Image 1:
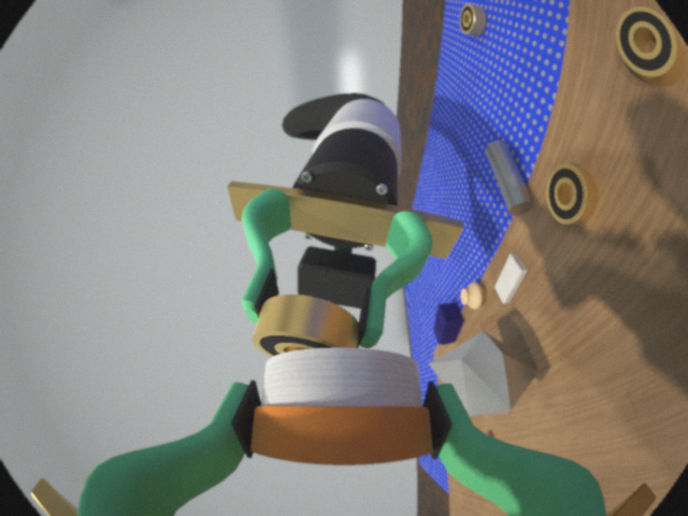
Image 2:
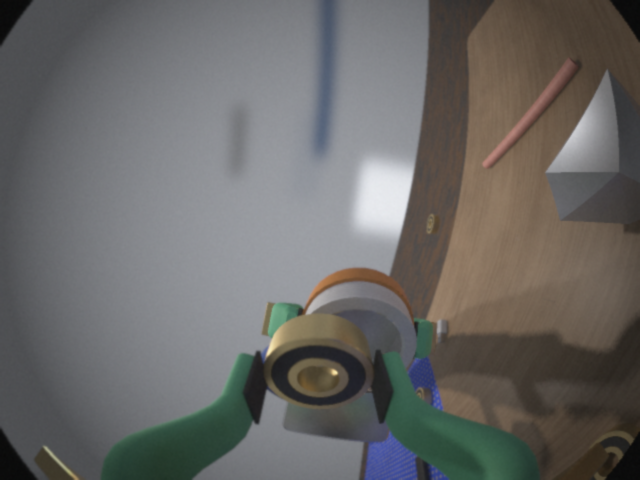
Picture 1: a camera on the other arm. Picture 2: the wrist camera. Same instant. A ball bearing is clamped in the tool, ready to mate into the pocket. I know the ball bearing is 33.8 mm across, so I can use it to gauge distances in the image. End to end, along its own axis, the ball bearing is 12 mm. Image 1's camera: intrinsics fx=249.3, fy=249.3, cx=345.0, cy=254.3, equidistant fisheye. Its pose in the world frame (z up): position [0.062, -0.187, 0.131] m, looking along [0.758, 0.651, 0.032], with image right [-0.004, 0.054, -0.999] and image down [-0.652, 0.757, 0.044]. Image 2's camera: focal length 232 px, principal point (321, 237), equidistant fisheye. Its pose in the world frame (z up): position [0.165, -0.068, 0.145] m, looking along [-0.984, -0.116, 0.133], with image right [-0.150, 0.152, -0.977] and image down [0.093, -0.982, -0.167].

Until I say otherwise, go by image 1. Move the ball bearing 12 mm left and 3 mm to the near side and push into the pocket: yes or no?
No. That move goes the wrong way. Tilt the ball bearing's rear end 7.1° left, pivoting on its leading end. Shift the ball bearing 12 mm right and 3 mm to the near side. Then guide it straight in.
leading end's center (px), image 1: (302, 354)
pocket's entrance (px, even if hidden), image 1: (342, 374)
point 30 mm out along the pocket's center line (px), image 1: (342, 292)
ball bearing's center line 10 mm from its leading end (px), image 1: (308, 327)
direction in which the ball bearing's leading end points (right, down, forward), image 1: [-0.12, 0.73, -0.67]
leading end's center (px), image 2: (319, 353)
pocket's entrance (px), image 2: (356, 350)
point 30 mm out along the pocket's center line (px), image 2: (351, 416)
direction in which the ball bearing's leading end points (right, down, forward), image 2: [0.03, -0.23, 0.97]
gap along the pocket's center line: 7 mm
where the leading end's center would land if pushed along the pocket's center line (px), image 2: (322, 342)
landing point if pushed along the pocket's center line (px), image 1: (301, 374)
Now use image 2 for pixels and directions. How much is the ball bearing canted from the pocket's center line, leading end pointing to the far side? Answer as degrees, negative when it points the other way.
-0.6
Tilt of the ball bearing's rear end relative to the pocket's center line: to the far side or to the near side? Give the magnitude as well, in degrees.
far side, 0.6°
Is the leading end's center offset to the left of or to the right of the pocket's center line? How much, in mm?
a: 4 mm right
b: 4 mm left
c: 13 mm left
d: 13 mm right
c
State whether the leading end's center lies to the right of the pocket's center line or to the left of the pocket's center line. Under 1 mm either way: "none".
left
